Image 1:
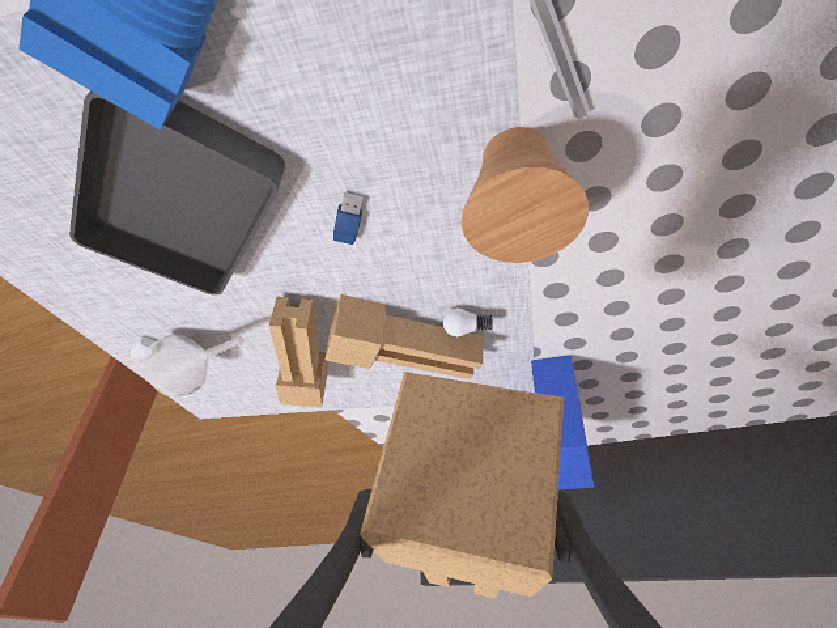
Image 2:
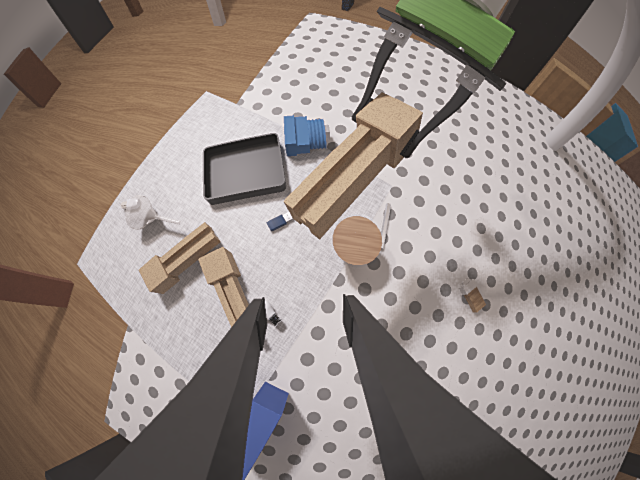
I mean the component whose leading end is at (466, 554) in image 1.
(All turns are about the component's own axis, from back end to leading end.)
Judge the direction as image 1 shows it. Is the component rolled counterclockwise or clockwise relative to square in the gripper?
Clockwise
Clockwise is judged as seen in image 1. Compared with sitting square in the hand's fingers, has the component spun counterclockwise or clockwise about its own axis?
Clockwise
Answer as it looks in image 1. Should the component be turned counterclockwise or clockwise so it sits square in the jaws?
Counterclockwise
